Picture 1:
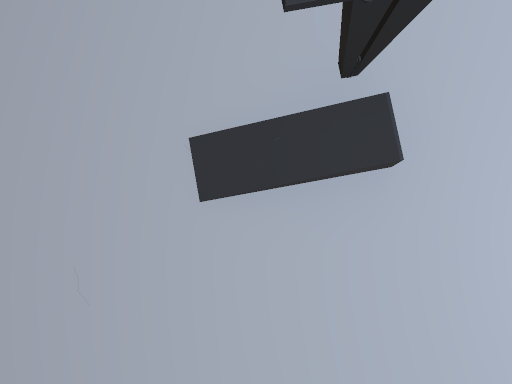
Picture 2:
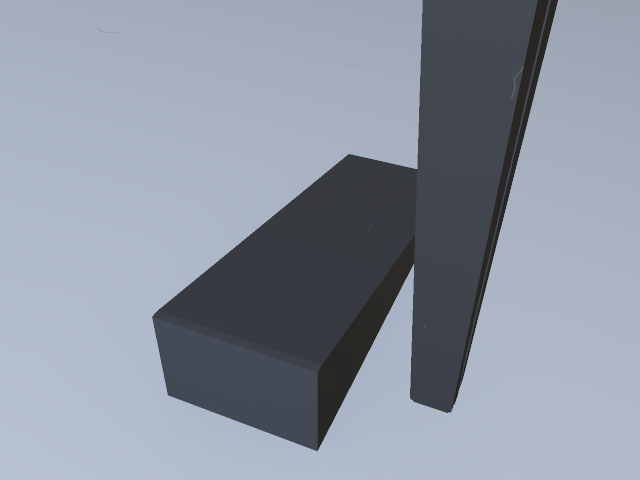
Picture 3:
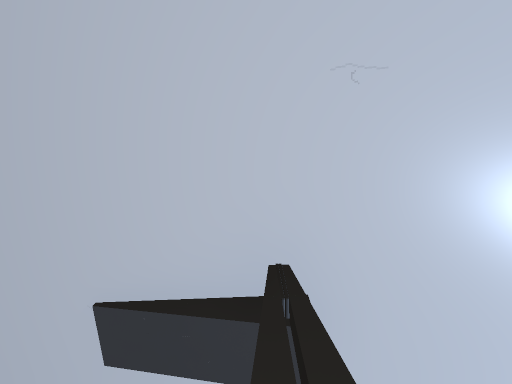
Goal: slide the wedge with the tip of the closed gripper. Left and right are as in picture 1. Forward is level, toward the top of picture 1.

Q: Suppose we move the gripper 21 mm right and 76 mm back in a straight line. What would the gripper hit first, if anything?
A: The wedge
